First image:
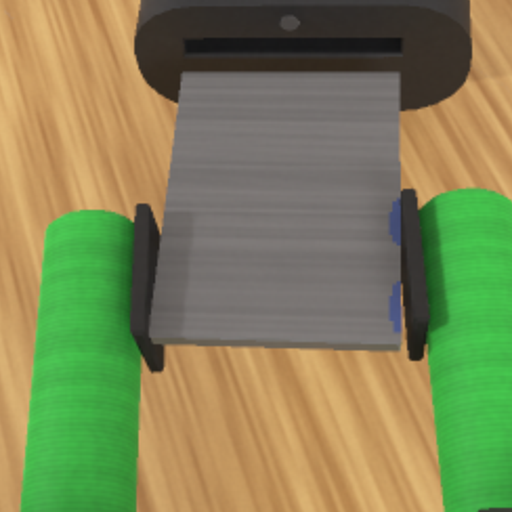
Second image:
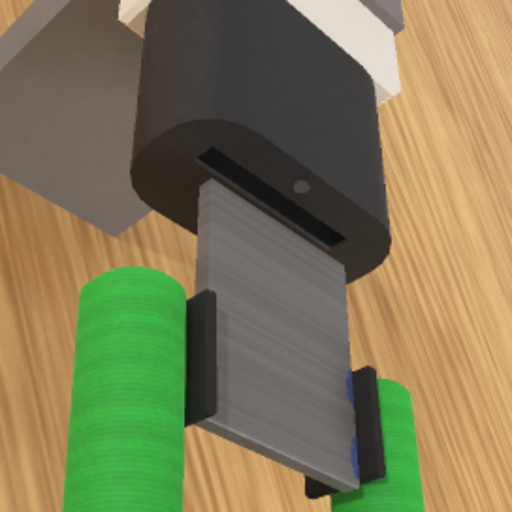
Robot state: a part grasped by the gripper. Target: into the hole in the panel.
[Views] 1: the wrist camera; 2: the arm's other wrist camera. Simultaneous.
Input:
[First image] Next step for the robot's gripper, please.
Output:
It's lined up and straight, so guide it straight in.
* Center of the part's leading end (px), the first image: (290, 76)
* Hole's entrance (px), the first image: (291, 47)
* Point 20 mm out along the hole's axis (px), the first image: (282, 199)
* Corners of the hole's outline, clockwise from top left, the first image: (182, 40), (402, 39), (401, 55), (185, 55)
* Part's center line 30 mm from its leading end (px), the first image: (274, 325)
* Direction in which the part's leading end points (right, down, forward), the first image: [0.07, -0.85, 0.53]
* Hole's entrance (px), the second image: (275, 202)
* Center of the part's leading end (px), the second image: (275, 227)
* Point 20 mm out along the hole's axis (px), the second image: (277, 332)
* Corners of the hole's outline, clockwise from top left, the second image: (196, 160), (212, 148), (346, 240), (330, 249)
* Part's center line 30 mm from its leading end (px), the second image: (279, 441)
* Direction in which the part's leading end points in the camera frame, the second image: [0.01, -0.82, 0.57]
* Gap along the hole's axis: 4.1 mm
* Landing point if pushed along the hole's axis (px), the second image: (275, 202)
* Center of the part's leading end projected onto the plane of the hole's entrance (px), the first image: (292, 48)
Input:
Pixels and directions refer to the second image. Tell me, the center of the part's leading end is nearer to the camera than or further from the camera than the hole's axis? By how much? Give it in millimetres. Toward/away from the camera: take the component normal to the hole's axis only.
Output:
Further, 0.1 mm
